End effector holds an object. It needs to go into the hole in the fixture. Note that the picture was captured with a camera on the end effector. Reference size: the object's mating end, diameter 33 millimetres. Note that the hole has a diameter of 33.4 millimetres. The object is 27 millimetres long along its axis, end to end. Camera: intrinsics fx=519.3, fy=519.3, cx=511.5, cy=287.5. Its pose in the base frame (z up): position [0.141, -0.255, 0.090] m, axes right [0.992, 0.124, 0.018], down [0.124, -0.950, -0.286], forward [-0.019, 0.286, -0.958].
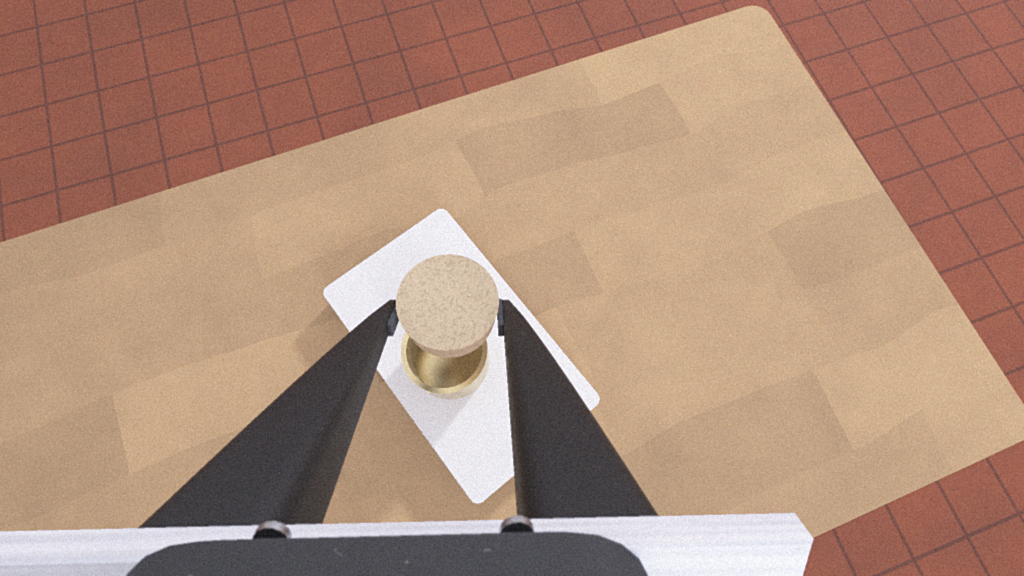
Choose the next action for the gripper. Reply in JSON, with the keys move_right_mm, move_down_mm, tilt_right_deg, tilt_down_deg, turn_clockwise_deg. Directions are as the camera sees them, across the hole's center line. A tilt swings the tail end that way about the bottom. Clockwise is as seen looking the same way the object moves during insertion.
{"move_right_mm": -5.9, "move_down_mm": 5.0, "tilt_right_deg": -2, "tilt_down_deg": 5, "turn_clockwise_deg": 0}
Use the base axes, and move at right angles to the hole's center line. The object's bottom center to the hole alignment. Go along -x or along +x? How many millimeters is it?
-x, 5.2 mm
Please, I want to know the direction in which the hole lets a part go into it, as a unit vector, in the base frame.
[0.00, 0.00, -1.00]
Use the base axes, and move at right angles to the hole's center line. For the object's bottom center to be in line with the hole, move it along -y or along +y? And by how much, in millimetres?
-y, 5.7 mm
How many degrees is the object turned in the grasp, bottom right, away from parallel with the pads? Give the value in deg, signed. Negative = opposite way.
0
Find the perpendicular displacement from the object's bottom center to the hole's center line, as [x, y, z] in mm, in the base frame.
[-5.2, -5.7, 0.0]
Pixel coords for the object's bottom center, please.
(452, 324)
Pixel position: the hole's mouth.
(444, 349)
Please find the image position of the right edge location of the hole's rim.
(482, 349)
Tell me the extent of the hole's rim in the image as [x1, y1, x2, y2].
[406, 312, 482, 388]
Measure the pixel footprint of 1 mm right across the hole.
2.3
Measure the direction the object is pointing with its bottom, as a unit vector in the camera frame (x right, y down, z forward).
[-0.05, 0.37, 0.93]
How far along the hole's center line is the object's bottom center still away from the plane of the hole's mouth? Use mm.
Can't tell exactly when looking along the axis: probably 22 to 46 mm. A look from the side would help.
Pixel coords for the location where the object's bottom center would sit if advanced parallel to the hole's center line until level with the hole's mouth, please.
(458, 338)
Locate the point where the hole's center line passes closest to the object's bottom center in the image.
(436, 337)
